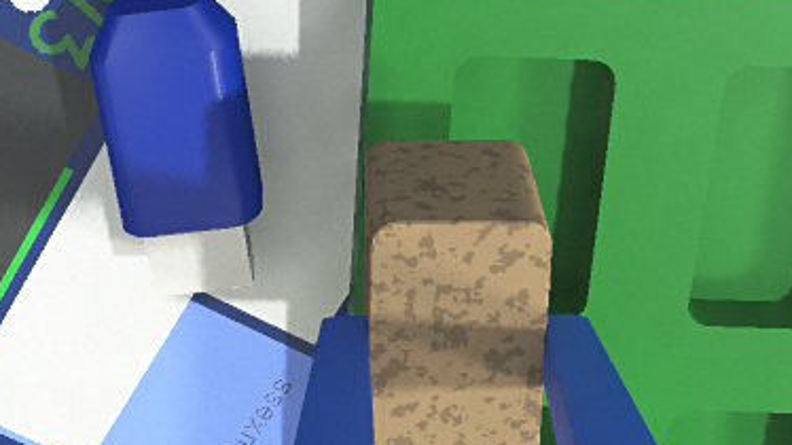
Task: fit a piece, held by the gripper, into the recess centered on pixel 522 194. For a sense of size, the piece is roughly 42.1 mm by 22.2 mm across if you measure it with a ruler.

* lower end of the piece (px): (442, 274)
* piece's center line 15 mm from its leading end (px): (451, 333)
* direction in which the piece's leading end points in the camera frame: [0.00, -0.40, 0.92]
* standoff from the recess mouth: 11 mm
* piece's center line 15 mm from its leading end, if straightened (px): (452, 333)
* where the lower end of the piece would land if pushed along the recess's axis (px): (436, 235)
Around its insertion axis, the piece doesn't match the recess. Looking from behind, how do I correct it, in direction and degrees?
Clockwise by 2.8°
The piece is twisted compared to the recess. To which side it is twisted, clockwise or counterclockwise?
Counterclockwise
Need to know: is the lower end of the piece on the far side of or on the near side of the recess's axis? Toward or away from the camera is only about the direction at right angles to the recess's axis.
far side
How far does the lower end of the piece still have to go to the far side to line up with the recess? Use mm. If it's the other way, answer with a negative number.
-4
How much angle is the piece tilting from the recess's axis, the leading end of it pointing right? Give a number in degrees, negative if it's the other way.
0.4
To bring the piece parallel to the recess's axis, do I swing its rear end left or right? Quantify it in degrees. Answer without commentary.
0.4° right
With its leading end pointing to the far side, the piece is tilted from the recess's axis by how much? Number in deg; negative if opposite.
0.3
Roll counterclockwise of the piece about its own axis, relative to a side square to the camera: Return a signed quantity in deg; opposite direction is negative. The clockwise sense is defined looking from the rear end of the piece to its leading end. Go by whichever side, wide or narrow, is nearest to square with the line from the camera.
-8.7
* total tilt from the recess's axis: 0.5°
